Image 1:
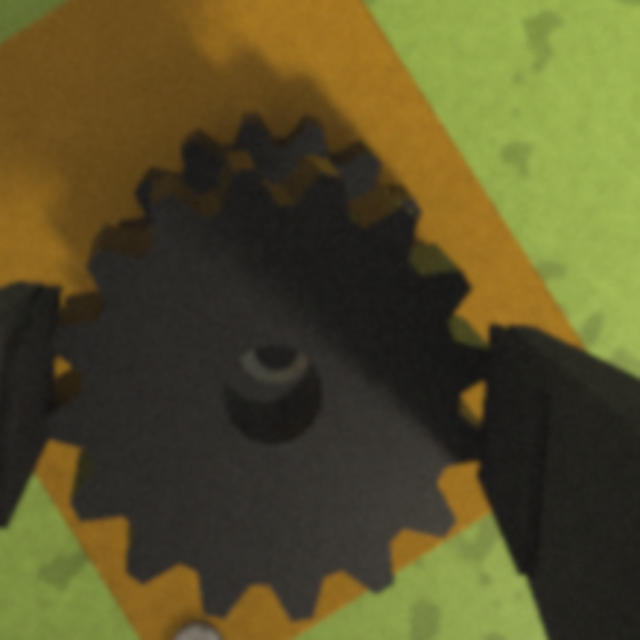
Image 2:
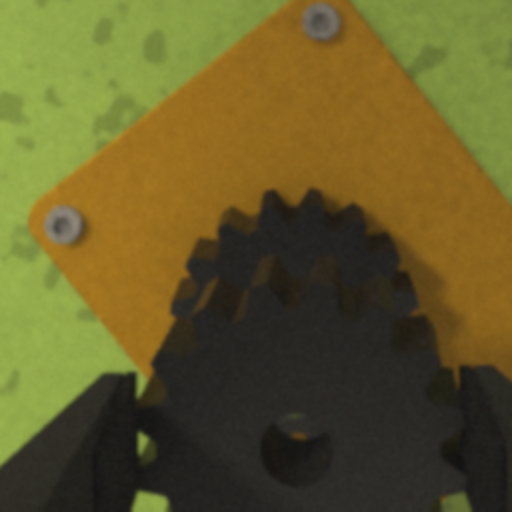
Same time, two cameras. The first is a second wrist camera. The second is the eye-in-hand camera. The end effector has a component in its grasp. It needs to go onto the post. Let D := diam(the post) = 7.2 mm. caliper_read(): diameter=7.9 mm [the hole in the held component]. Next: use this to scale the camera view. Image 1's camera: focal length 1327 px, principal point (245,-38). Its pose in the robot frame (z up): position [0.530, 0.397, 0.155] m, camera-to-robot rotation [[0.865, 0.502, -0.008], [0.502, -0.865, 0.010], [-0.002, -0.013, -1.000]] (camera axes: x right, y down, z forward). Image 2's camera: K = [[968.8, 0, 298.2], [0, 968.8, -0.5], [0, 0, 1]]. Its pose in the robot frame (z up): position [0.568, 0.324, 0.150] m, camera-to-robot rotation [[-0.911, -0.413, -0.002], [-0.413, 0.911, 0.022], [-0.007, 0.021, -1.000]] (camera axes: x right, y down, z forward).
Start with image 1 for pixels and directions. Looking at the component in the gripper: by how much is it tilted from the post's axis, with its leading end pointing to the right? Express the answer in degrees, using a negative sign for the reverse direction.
-4

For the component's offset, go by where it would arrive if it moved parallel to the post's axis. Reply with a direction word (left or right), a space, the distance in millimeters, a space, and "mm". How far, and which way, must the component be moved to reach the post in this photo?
right 1 mm

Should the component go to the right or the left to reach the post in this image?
The right
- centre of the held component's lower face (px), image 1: (263,356)
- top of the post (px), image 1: (276,348)
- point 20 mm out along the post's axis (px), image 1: (282,422)
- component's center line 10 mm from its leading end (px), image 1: (272,391)
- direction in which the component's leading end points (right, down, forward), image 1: [-0.06, 0.01, 1.00]
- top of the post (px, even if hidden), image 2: (293,394)
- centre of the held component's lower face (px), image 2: (303,405)
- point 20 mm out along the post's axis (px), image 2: (290,479)
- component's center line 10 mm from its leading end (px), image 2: (297,447)
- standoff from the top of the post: 3 mm
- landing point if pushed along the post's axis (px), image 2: (303,394)
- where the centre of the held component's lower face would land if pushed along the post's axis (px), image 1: (262,346)

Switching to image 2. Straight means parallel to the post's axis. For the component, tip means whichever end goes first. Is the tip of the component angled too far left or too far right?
Too far right
